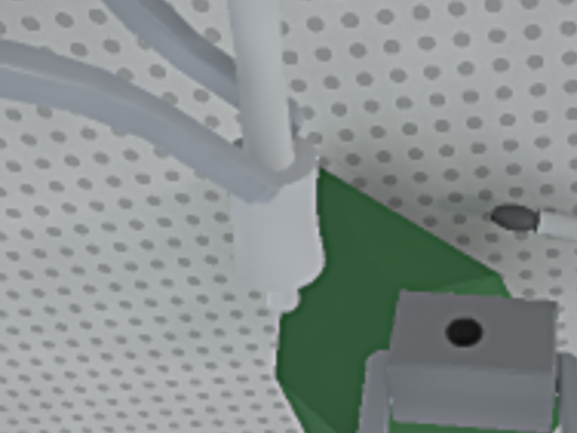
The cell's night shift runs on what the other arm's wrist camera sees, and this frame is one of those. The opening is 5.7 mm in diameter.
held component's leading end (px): [283, 301]
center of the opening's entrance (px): [464, 332]
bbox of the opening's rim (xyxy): [445, 317, 482, 346]
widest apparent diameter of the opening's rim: 37 px
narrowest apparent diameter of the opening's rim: 29 px
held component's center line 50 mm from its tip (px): [254, 16]
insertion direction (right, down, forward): [0.02, 0.71, 0.70]
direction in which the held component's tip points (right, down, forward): [-0.04, 0.78, 0.62]

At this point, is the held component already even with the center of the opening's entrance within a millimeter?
yes
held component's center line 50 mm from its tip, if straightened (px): [222, 39]
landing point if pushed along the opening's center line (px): [283, 303]

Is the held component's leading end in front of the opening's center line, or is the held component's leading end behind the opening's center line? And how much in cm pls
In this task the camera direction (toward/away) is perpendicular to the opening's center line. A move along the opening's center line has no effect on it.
behind, 1.08 cm

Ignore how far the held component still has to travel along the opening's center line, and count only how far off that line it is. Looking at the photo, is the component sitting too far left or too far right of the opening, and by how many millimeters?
Too far left, 27.7 mm

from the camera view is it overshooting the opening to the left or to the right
to the left

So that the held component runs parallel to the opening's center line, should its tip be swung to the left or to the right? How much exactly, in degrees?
right, 4°

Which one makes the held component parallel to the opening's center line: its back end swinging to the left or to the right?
left

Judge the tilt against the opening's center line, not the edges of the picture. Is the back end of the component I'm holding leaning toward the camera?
No.

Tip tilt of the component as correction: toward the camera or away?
As correction, the tip should be tilted 6° away from the camera.
